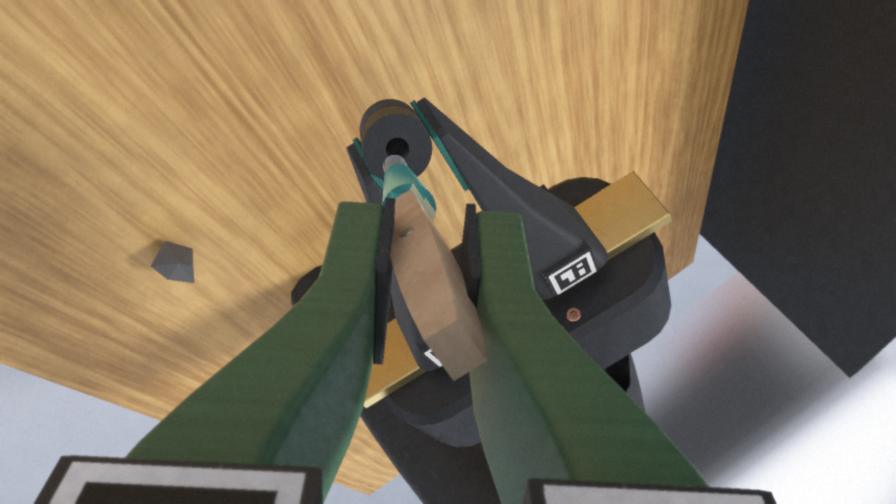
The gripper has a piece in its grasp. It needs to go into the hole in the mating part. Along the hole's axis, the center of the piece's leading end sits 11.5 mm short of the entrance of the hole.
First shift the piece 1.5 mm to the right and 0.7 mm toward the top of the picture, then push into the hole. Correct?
Yes. It's already straight, so go ahead.
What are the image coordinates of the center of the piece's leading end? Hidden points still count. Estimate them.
(394, 164)
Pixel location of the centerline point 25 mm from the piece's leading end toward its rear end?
(405, 199)
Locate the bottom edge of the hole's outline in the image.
(397, 160)
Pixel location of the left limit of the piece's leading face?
(385, 165)
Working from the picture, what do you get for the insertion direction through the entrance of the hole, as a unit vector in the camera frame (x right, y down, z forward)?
[-0.15, -0.35, 0.92]
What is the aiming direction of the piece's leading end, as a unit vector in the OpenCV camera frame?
[-0.15, -0.36, 0.92]
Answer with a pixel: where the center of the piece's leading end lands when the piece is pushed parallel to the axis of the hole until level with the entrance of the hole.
(390, 152)
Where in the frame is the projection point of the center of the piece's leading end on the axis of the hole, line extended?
(401, 161)
